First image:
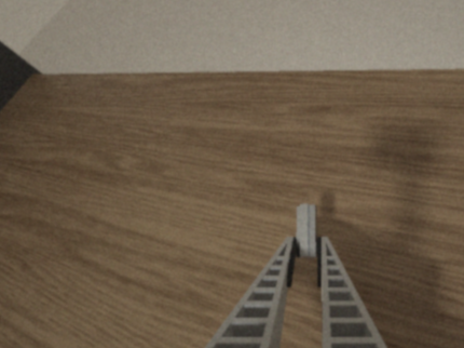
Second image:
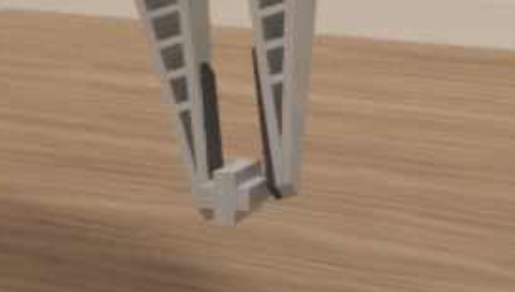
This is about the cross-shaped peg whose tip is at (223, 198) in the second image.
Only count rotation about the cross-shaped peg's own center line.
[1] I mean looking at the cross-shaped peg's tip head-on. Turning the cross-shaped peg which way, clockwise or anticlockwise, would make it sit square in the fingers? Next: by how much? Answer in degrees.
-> 17 degrees anticlockwise

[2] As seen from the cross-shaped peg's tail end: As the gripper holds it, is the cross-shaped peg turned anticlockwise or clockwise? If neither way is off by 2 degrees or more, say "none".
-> Anticlockwise
